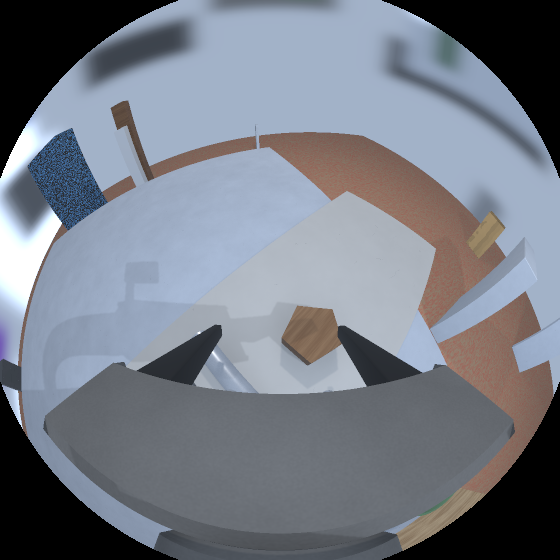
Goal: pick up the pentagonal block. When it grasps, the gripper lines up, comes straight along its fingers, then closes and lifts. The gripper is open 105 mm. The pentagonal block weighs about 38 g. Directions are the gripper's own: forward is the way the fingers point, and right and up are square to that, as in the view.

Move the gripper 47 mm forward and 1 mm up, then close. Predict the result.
A finger hits the pentagonal block on the way in.
